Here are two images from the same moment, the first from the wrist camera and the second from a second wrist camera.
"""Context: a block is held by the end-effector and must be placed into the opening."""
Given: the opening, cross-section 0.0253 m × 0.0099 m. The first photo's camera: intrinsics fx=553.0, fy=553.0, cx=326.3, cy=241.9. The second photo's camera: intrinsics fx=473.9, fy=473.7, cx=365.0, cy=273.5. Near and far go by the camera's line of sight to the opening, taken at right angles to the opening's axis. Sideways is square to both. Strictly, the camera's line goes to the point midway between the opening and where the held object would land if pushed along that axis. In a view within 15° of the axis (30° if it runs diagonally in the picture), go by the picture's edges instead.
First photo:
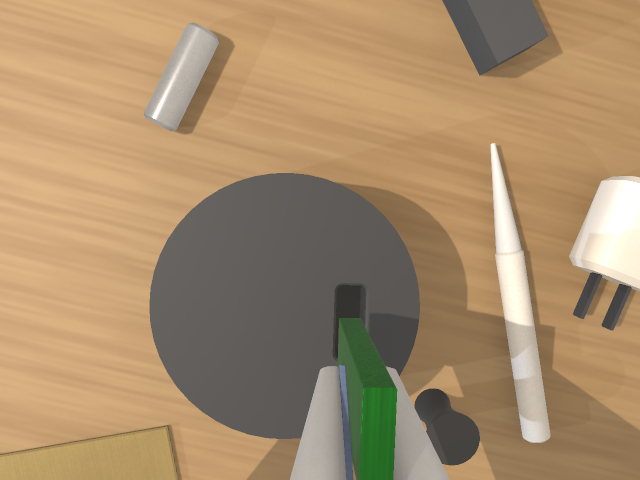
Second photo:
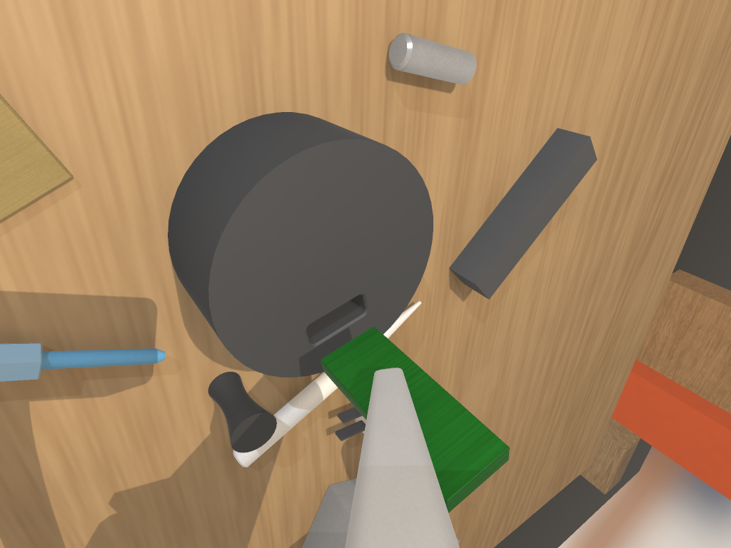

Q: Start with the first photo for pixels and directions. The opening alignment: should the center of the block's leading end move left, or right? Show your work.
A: Tip at (348, 353), opening at (350, 323)
Gap along the axis ≈ 16.4 mm
Pushed straight in, it lands at (344, 339)
Its miss has a component of 5.9 px left
Scale that way ≈ 2.99 px/mm
Offset = 5.9 / 2.99 = 2.0 mm
=> right
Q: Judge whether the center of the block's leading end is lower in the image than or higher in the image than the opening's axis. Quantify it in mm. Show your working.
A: Tip at (348, 353), opening at (350, 323)
Gap along the axis ≈ 16.4 mm
Pushed straight in, it lands at (344, 339)
Its miss has a component of 16.4 px toward the bottom of the picture
Scale that way ≈ 2.95 px/mm
Offset = 16.4 / 2.95 = 5.6 mm
=> lower, 5.6 mm
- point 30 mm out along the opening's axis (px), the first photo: (360, 347)
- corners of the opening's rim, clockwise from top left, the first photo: (337, 285), (366, 286), (364, 360), (334, 359)
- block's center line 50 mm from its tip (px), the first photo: (371, 421)
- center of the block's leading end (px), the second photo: (349, 348)
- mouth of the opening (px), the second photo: (338, 320)
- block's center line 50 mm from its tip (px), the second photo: (452, 453)
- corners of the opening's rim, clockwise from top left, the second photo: (306, 328), (363, 293), (367, 312), (312, 346)
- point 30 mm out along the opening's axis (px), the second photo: (387, 366)
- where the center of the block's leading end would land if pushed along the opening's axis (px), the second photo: (324, 324)
